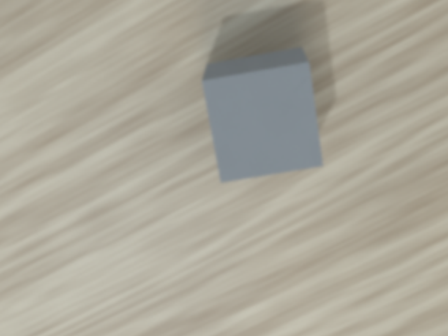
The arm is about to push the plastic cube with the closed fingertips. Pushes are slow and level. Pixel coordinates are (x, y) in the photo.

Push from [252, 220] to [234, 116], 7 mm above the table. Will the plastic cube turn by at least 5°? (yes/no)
yes
